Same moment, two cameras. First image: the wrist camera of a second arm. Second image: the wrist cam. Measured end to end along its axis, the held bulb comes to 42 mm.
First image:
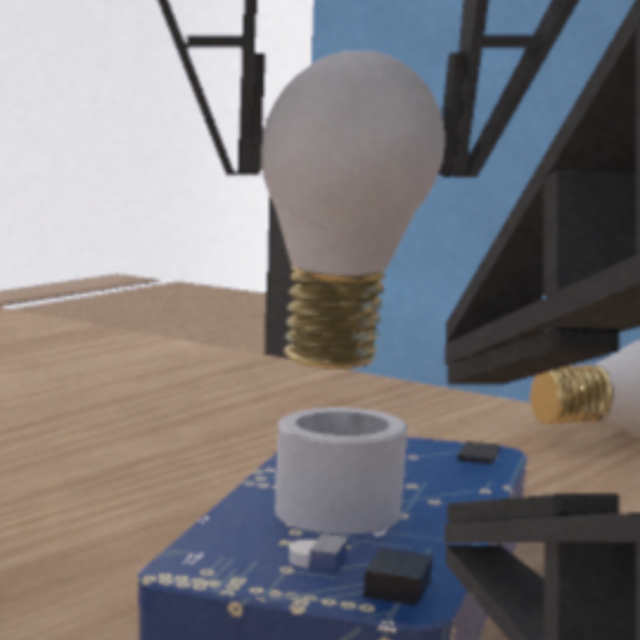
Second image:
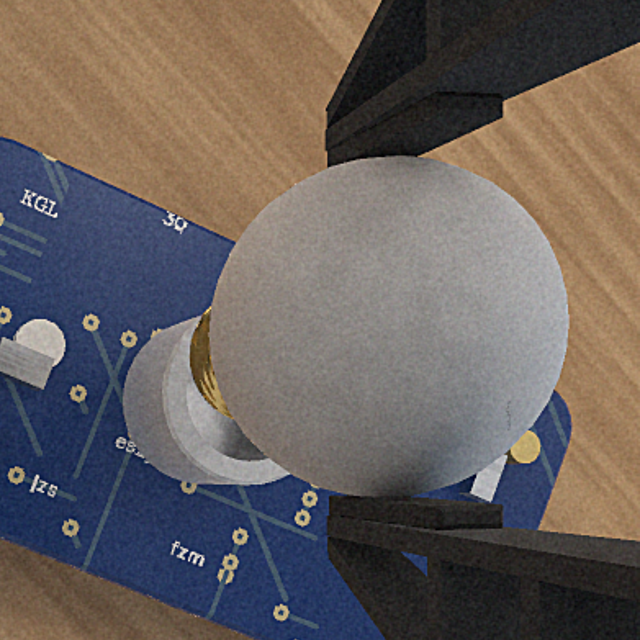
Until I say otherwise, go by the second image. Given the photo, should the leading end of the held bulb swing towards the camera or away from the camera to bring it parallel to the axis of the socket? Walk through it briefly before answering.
If it were straight, the held bulb would be seen about 24° from end-on
It's seen about 18° from end-on
Its back end leans 24 - 18 = 6° towards the camera, so its leading end points away from the camera
Final answer: towards

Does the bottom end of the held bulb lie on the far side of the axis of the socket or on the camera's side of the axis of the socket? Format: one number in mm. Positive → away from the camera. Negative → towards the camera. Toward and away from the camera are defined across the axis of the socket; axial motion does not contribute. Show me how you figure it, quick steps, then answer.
The second image: leading end at [254, 356], socket at [250, 394]
The first image: leading end at [330, 356], socket at [342, 423]
Let g be the gap along the axis, d the offset away from the second image's camera, and s the offset downward in the second image
s ≈ -3.8 mm
In the second image it looks 0.9 mm out along the axis: 0.4 g + 0.92 d + 0.03 s = 0.9
In the first image it looks 9.9 mm out along the axis: 0.97 g + 0.25 d + 0.09 s = 9.9
Solving: g = 11.6 mm, d = -3.9 mm
Final answer: -3.9

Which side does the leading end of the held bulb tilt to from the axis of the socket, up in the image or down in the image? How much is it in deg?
up, 1°
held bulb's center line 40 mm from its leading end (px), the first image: [358, 68]
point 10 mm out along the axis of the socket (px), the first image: [345, 360]
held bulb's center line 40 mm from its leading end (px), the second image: [448, 315]
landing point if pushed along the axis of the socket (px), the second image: [211, 366]
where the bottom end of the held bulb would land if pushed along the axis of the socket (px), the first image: [326, 431]
